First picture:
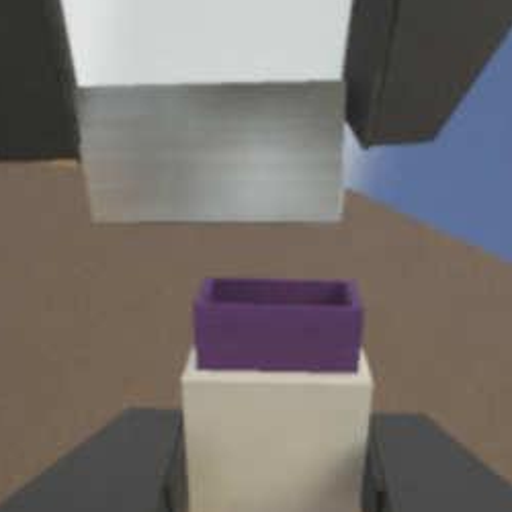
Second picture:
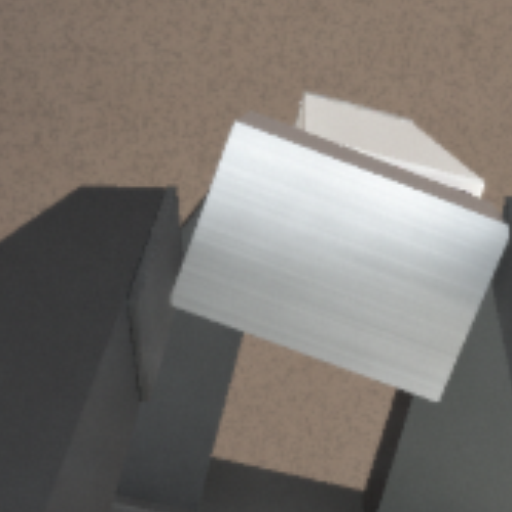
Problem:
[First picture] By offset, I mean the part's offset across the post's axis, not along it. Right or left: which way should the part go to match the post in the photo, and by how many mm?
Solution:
Right, 6 mm

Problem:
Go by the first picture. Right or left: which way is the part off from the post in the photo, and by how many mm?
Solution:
Left, 6 mm

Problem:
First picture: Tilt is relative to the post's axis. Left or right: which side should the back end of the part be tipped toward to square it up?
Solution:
Right

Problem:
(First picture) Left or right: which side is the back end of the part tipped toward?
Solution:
Left

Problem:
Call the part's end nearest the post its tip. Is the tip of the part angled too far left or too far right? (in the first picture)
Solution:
Too far right
